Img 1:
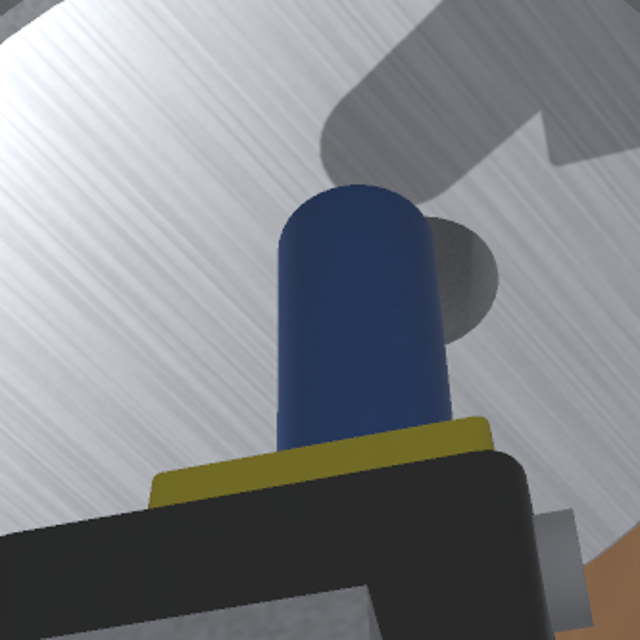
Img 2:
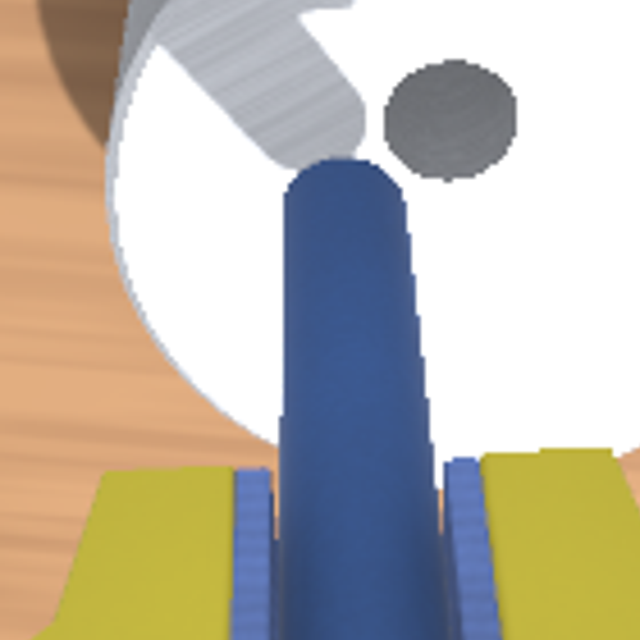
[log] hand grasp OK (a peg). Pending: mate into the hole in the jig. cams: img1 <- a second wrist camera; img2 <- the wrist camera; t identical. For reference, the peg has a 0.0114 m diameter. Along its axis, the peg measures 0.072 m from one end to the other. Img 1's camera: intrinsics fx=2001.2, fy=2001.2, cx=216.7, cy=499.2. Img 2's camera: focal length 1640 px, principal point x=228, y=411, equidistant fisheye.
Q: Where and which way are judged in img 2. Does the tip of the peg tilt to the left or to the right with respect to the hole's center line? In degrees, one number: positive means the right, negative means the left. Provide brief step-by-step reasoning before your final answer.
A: Tip at x=343, y=203
50 mm back along its center line: x=364, y=615
If it were straight, that would be at x=380, y=594
The difference has a component of 19.6 px to the left
At about 15.03 px/mm, that's 19.6 / 15.03 = 1.3 mm
Its back end leans asin(1.3 / 50) = 1° that way, so its tip points to the right
Final answer: +1
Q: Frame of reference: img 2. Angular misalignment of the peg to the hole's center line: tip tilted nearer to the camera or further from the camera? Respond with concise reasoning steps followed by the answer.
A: Tip at x=343, y=203
50 mm back along its center line: x=364, y=615
If it were straight, that would be at x=380, y=594
The difference has a component of 19.3 px further from the camera
At about 10.66 px/mm, that's 19.3 / 10.66 = 1.8 mm
Its back end leans asin(1.8 / 50) = 2° that way, so its tip points nearer to the camera
Final answer: Nearer
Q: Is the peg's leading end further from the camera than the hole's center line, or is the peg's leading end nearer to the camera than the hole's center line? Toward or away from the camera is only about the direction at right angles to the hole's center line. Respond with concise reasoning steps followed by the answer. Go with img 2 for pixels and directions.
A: Img 2: tip at x=343, y=203, hole at x=451, y=121
Img 1: tip at x=355, y=242, hole at x=416, y=285
Let g be the gap along the axis, d the offset away from img 2's camera, and s the offset to the right in img 2
s ≈ -11.0 mm
In img 2 it looks 5.0 mm out along the axis: 0.48 g + 0.87 d + 0.06 s = 5.0
In img 1 it looks -3.9 mm across the axis (right is positive): -0.99 d + 0.16 s = -3.9
Solving: g = 7.9 mm, d = 2.2 mm
Final answer: Further
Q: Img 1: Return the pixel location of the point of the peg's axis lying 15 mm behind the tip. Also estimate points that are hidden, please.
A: x=361, y=364
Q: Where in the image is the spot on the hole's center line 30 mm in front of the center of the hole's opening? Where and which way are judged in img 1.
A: x=457, y=539
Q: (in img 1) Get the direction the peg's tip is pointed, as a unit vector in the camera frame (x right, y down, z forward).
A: [0.03, -0.65, 0.76]
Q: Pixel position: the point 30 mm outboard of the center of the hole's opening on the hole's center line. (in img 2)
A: x=491, y=302
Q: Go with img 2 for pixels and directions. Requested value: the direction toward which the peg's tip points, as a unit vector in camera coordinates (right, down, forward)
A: [0.03, -0.65, 0.76]
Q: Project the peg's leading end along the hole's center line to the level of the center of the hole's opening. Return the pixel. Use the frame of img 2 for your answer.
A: x=338, y=159
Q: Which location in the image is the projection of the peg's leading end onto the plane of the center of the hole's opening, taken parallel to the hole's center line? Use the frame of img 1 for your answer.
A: x=348, y=183
